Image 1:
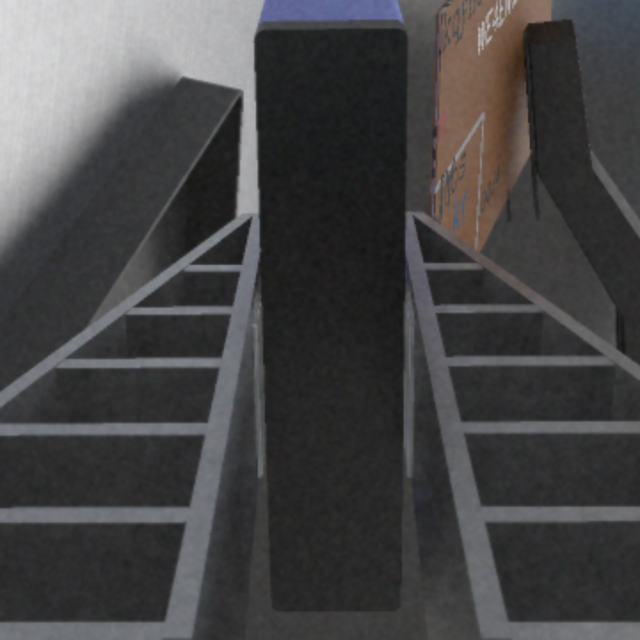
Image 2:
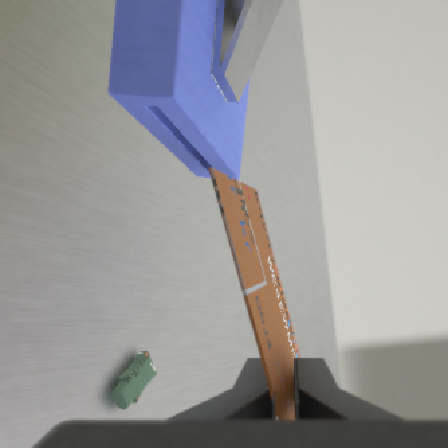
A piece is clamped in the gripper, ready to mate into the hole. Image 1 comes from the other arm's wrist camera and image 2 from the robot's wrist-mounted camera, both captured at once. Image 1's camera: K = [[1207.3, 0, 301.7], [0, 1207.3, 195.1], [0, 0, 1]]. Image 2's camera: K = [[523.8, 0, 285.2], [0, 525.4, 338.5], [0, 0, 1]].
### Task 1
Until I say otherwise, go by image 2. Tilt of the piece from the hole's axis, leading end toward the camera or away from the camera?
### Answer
toward
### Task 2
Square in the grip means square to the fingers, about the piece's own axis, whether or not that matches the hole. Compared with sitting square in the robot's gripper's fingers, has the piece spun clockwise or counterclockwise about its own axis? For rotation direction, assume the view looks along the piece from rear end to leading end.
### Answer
counterclockwise
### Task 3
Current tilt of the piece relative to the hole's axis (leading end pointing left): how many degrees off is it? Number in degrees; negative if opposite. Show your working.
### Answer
Leading end at (236, 180)
50 mm back along its center line: (283, 356)
If it were straight, that would be at (217, 363)
The difference has a component of 65.3 px right
At about 3.54 px/mm, that's 65.3 / 3.54 = 18.4 mm
Its rear end leans asin(18.4 / 50) = 22° that way, so its leading end points left
Final answer: +22
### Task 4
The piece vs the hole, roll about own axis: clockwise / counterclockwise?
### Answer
counterclockwise
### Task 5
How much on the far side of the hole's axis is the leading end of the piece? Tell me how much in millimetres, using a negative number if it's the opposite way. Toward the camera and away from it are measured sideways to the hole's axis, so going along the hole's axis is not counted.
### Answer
-3.6
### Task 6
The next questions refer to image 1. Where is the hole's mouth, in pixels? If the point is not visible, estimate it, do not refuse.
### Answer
(332, 215)
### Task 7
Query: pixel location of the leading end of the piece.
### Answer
(432, 193)
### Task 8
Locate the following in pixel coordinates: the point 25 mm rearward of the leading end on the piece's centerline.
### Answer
(475, 125)
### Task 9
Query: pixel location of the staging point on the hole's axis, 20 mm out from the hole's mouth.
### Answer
(331, 170)
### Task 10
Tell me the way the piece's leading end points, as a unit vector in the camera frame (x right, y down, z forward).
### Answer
[-0.36, 0.44, -0.82]
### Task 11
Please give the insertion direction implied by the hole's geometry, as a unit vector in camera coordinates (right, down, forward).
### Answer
[-0.02, 0.33, -0.94]
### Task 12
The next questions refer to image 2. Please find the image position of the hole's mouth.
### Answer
(188, 146)
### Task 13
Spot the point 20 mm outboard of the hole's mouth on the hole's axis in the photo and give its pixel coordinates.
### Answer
(181, 220)
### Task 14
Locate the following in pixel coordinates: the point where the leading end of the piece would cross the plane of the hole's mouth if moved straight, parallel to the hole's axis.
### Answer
(239, 151)
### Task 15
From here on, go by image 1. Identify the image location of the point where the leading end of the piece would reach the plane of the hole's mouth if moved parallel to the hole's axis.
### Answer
(437, 212)
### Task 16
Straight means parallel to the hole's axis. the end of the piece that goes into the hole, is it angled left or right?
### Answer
left
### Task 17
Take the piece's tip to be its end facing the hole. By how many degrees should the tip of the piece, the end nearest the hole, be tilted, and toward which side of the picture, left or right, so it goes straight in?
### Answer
21° to the right
